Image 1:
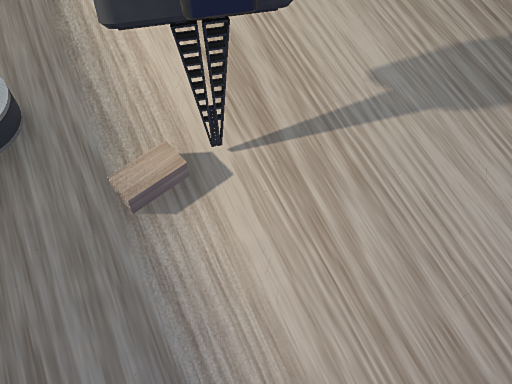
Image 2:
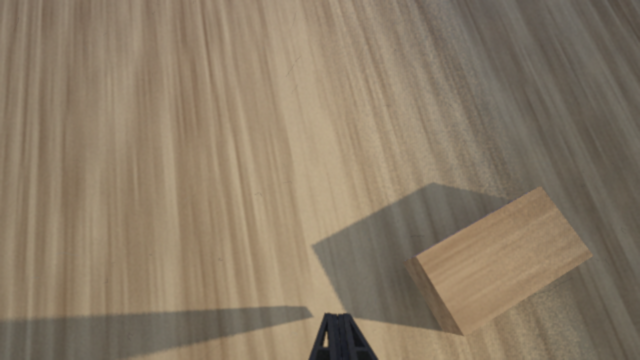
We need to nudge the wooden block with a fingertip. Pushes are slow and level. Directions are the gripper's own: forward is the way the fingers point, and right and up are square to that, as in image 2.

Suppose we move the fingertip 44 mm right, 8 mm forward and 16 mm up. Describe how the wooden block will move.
It slides along with almost no turn.
